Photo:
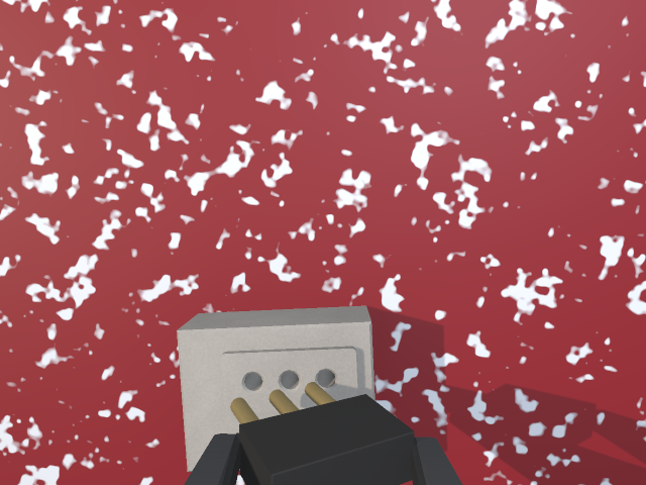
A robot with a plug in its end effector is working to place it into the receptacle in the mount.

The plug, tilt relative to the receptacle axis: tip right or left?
Left
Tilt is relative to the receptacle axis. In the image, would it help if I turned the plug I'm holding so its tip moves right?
Yes
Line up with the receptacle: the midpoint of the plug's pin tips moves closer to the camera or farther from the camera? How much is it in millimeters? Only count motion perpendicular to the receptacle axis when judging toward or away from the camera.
2.1 mm closer
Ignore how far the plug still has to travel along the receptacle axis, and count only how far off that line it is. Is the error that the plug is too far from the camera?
Yes
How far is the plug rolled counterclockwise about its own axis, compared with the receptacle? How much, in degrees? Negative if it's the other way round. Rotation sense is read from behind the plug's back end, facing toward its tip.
-2.9
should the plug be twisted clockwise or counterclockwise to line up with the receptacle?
counterclockwise
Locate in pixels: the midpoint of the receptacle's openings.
(289, 381)
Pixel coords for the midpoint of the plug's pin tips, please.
(276, 396)
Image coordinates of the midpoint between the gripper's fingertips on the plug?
(325, 443)
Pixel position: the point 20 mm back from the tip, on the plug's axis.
(304, 428)
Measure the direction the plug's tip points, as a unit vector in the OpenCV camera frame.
[-0.46, -0.14, 0.88]
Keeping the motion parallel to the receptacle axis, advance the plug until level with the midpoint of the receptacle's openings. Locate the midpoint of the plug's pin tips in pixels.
(279, 384)
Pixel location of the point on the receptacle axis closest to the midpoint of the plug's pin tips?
(286, 392)
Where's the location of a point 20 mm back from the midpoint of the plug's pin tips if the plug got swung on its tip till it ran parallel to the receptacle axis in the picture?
(266, 427)
